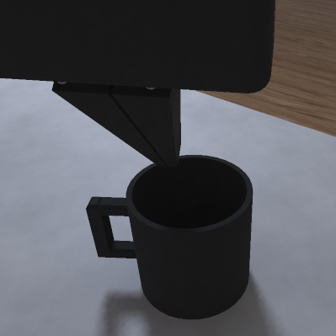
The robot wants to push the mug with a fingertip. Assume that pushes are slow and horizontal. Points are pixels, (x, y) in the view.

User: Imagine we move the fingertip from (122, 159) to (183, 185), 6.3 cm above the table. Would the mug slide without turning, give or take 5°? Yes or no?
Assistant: No

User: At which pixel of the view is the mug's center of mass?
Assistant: (184, 241)

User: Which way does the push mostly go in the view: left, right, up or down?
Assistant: right
